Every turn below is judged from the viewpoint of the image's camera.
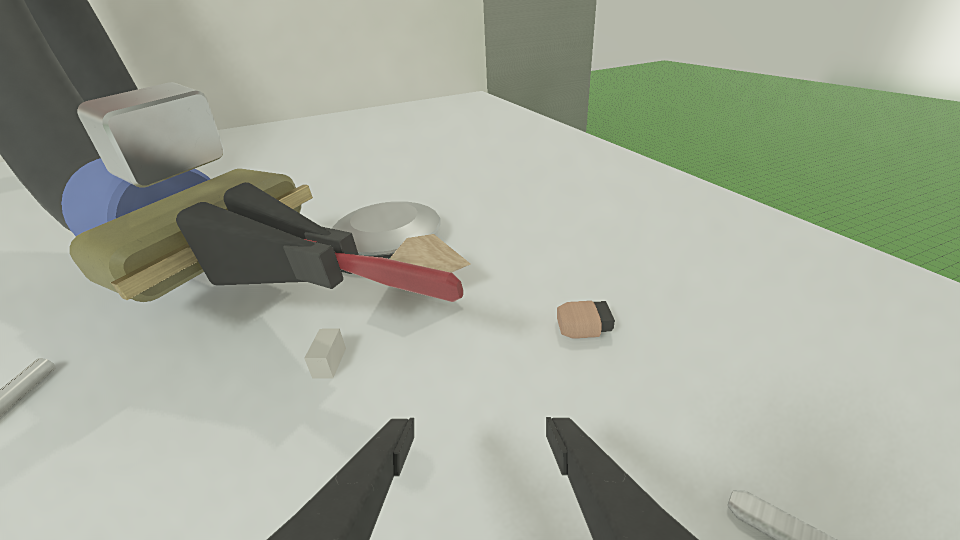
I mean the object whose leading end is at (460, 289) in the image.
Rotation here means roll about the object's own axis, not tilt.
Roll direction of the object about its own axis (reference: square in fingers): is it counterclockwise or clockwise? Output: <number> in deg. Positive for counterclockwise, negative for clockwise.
7.5
